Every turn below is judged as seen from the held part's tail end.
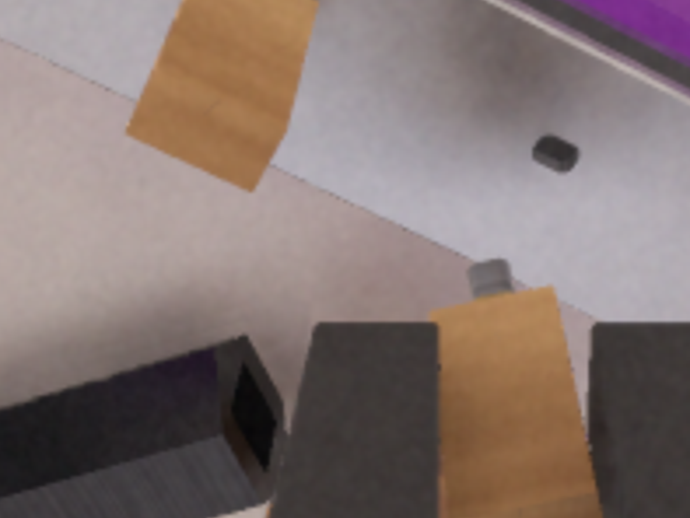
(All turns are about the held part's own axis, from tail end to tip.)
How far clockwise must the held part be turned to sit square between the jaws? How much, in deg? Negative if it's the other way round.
12.1
